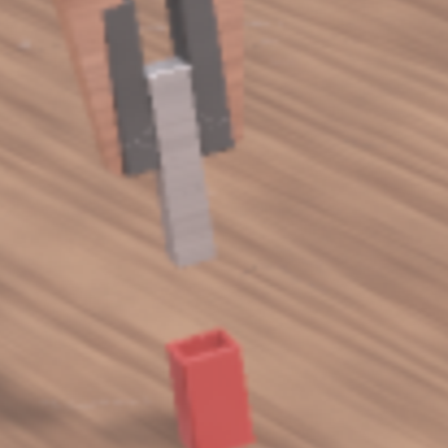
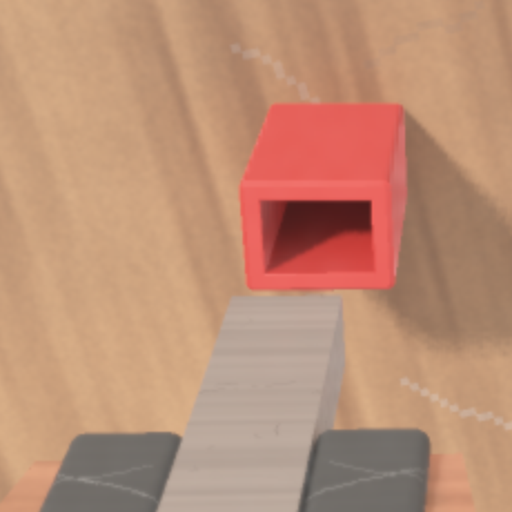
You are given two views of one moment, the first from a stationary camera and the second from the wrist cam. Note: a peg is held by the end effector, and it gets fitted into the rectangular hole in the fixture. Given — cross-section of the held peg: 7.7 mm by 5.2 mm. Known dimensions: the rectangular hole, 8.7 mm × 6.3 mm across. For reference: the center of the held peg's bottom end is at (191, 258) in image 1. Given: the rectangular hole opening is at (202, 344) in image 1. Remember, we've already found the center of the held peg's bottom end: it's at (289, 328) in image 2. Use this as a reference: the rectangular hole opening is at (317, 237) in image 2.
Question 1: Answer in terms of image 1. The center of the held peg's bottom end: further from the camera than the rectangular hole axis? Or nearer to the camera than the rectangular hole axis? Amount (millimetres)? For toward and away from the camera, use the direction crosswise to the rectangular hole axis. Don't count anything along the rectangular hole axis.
further, 0.1 mm
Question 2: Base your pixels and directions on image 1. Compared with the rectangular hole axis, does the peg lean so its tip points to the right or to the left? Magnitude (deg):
0°
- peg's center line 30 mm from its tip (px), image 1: (169, 108)
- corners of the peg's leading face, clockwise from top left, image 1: (167, 259), (205, 248), (216, 258), (177, 269)
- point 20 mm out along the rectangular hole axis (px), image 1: (188, 247)
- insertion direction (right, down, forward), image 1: [0.09, 0.84, 0.54]
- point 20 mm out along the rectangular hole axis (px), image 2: (290, 341)
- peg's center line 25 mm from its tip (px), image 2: (243, 503)
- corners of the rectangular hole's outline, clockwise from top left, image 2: (259, 201), (371, 200), (374, 273), (264, 274)
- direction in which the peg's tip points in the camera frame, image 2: [-0.08, -0.41, 0.91]
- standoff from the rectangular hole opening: 17.7 mm
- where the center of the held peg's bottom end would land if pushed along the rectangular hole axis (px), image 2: (313, 237)
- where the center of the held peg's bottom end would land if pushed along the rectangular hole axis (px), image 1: (204, 343)
